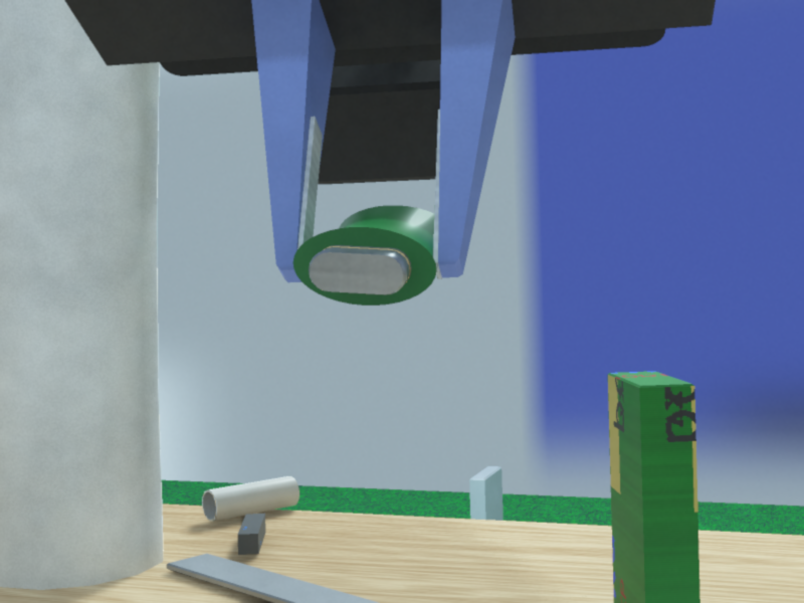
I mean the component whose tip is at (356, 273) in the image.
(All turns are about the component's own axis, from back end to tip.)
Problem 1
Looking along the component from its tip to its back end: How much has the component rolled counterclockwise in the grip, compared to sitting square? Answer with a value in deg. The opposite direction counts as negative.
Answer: -5
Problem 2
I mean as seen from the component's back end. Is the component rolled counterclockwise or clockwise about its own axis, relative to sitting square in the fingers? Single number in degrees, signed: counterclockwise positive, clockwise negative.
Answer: 5
